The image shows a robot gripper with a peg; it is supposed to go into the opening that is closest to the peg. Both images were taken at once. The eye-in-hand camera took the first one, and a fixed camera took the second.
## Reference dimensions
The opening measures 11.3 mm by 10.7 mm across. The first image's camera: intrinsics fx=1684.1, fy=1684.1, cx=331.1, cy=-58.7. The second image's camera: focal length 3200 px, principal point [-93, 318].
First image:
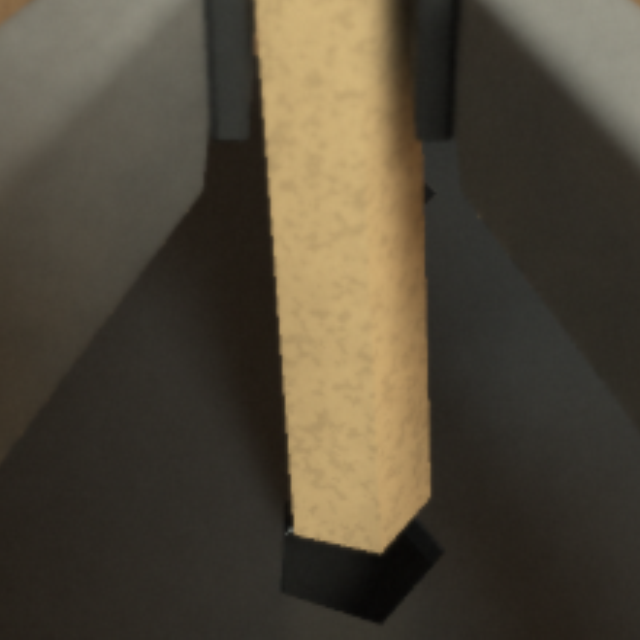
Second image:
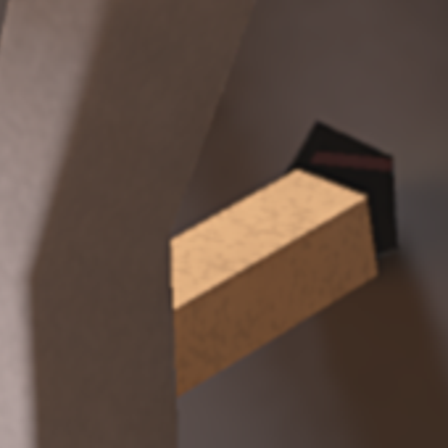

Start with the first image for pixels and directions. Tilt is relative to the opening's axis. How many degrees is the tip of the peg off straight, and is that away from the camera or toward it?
6°, toward the camera

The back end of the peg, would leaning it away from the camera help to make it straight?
No

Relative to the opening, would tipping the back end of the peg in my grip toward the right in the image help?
Yes

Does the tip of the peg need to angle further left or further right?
Further left

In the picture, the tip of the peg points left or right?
right

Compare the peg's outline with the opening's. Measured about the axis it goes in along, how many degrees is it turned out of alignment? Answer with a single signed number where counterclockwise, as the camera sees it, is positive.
+2 degrees

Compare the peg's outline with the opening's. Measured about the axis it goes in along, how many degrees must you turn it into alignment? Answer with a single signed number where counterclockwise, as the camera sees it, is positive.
-2 degrees

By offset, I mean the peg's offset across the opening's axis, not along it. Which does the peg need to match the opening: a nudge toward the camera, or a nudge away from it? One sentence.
It needs a nudge toward the camera.

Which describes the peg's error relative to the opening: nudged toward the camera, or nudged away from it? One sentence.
It's nudged away from the camera.
